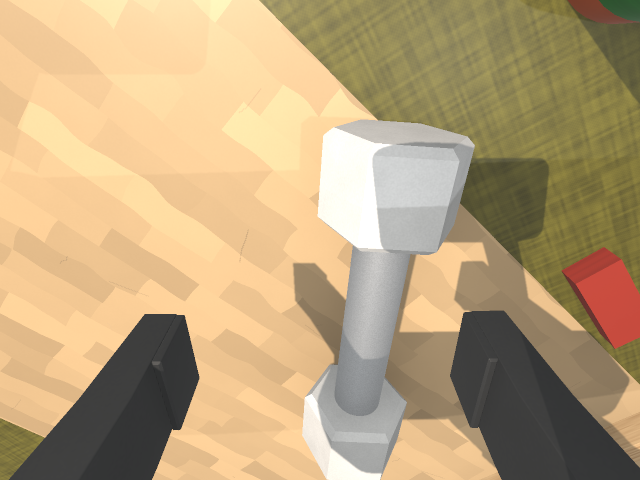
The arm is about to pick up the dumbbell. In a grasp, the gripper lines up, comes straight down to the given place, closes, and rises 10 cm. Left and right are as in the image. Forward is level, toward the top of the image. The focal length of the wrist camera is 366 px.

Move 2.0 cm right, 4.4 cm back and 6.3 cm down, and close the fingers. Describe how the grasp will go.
It's held firmly, and lifts cleanly.

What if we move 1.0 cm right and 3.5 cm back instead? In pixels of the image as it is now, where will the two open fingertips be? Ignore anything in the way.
(241, 430) and (467, 428)
